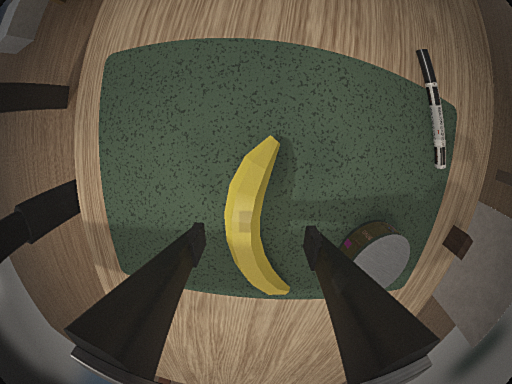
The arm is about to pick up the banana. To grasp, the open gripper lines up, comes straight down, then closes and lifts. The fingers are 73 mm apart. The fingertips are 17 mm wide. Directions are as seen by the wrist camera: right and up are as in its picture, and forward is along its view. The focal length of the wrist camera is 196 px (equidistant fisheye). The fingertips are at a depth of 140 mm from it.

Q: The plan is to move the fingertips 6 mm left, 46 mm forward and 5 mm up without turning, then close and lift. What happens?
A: It's held firmly, and lifts cleanly.

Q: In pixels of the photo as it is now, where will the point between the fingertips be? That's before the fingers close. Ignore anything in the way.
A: (248, 220)

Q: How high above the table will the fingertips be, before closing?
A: 6 mm
